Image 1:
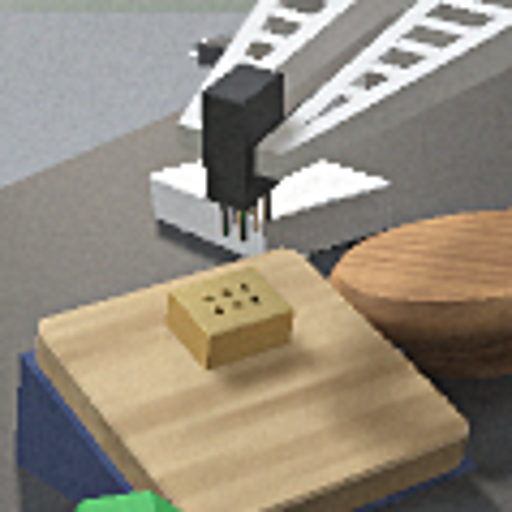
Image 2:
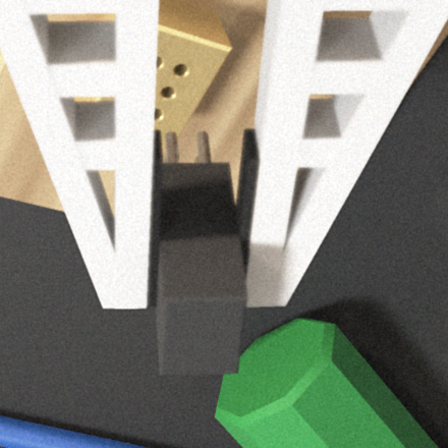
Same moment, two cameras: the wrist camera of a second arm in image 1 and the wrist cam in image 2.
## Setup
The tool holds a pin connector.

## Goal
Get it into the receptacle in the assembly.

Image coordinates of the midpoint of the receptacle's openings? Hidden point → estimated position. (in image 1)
(232, 298)
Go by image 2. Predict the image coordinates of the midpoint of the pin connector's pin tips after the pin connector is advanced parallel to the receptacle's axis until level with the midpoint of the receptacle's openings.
(159, 83)
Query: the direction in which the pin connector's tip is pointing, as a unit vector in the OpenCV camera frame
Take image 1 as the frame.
[0.04, 0.94, 0.34]
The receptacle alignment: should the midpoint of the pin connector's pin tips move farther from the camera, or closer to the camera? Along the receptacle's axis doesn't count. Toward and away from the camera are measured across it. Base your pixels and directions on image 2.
farther
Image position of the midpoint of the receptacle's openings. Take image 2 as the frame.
(155, 89)
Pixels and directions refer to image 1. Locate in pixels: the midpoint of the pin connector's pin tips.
(246, 226)
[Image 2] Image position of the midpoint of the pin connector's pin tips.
(185, 160)
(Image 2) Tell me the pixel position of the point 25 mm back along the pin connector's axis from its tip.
(200, 323)
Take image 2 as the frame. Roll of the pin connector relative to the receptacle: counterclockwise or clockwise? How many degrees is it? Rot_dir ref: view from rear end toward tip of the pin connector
counterclockwise, 25°
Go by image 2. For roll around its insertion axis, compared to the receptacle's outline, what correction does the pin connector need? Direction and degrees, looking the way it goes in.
Clockwise 25°
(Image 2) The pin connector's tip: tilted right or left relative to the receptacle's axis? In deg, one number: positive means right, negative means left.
8
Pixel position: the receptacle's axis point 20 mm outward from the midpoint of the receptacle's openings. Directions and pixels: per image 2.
(189, 194)
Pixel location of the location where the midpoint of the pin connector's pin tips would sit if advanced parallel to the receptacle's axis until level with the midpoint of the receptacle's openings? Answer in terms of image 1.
(237, 297)
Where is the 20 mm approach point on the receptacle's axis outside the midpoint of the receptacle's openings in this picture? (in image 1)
(244, 202)
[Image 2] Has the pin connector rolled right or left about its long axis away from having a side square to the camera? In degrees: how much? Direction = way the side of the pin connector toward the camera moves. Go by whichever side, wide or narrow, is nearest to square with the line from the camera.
right, 7°
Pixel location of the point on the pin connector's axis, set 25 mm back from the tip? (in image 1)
(242, 93)
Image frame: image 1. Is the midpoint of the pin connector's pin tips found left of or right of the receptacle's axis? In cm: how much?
right, 0.08 cm
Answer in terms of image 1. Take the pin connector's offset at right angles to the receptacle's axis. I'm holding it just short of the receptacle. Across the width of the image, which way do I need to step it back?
To the left.
